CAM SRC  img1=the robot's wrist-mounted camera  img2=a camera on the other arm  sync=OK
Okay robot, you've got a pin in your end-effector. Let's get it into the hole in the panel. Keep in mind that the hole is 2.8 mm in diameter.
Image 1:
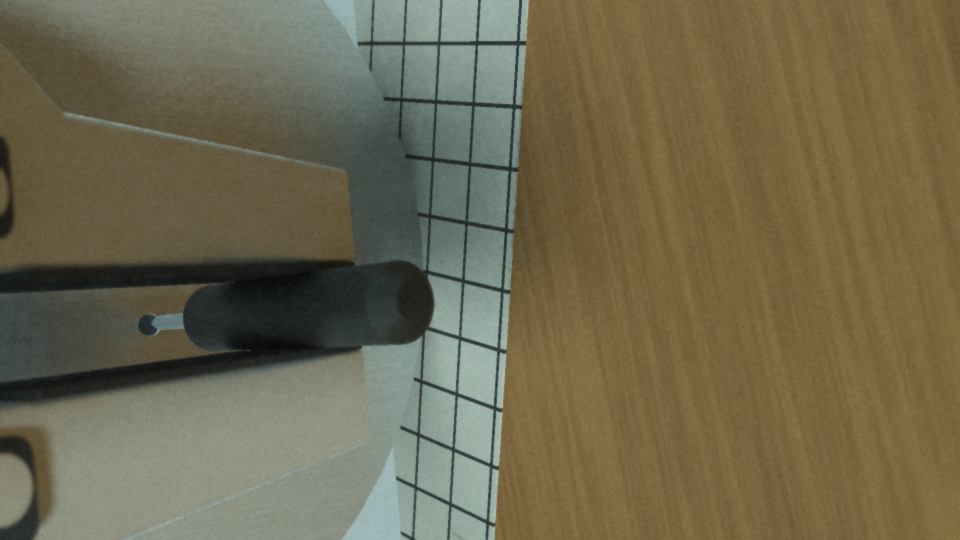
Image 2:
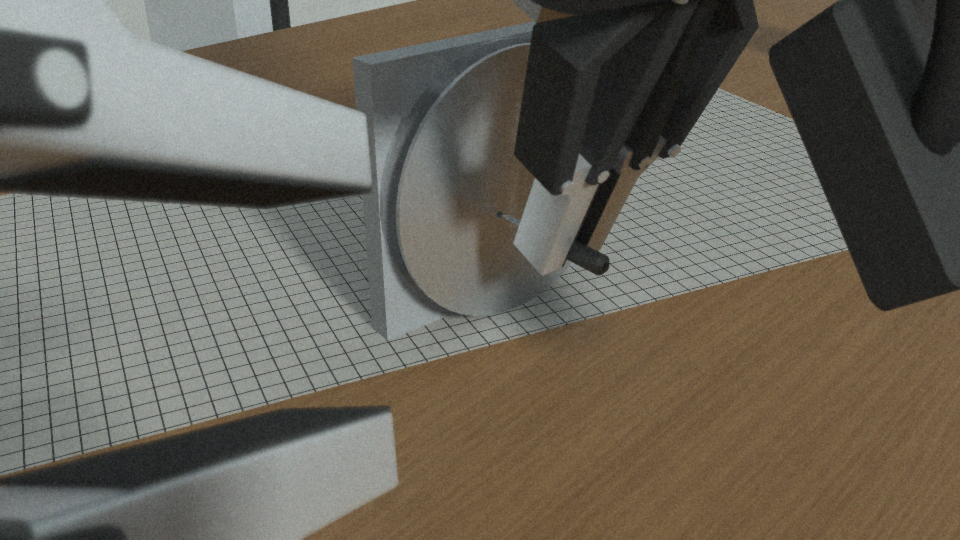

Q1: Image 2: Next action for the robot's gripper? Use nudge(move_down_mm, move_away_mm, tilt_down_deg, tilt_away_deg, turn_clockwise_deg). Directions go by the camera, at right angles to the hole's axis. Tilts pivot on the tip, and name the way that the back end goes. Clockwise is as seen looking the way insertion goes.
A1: nudge(0.4, 0.1, 0, 0, 0)
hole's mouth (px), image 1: (149, 324)
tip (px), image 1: (151, 323)
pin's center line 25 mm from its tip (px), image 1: (247, 315)
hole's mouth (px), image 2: (499, 214)
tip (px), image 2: (502, 214)
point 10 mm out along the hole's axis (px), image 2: (516, 223)
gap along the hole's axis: 1.6 mm
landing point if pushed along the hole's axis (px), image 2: (500, 213)
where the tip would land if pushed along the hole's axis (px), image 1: (146, 323)
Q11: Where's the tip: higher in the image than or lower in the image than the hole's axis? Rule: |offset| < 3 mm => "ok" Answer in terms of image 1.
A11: ok
